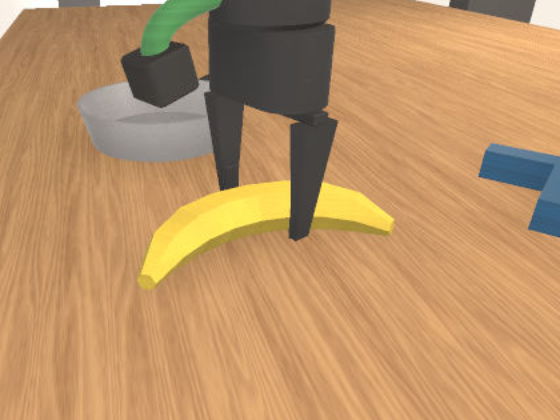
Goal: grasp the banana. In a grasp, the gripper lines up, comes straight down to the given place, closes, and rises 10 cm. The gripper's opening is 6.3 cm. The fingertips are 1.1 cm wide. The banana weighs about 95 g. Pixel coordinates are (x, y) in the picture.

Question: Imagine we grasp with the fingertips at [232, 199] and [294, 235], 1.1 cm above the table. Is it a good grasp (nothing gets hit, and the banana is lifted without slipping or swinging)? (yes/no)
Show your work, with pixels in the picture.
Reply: Way in: clear.
The fingers overlap it by 1.8 cm from their tips.
Width at the pads: 3.8 cm
Once gripped, the pads press on it about 15° from head-on.
Weight: about 95 g
Center of mass: [257, 217], 1.2 cm horizontally from the middle of where it's gripped
The pads can hold that.
Answer: yes
